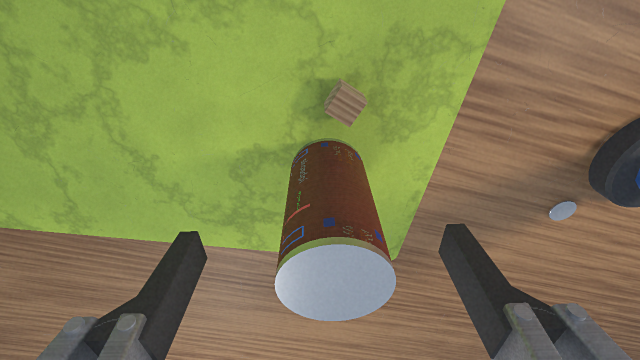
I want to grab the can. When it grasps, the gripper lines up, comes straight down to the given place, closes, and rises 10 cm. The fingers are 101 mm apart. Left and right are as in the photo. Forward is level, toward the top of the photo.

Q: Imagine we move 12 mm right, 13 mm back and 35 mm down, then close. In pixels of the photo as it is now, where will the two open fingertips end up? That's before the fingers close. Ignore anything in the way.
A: (251, 214) and (433, 209)

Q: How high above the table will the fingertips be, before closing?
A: 98 mm

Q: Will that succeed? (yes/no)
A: no
